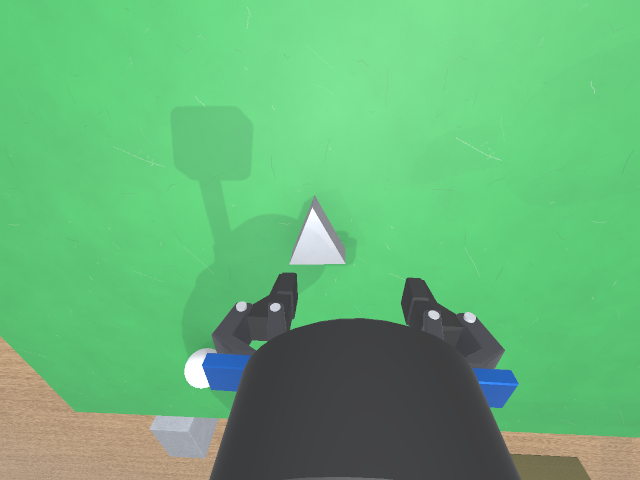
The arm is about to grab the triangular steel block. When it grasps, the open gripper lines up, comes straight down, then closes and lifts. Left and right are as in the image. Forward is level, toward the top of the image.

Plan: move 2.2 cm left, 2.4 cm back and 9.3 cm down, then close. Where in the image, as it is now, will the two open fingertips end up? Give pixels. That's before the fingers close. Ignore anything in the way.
(286, 233) and (351, 236)

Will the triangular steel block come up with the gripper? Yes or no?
Yes

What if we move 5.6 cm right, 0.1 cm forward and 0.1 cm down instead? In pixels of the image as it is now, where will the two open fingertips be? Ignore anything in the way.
(403, 286) and (512, 291)

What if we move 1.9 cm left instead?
(262, 284) and (366, 289)
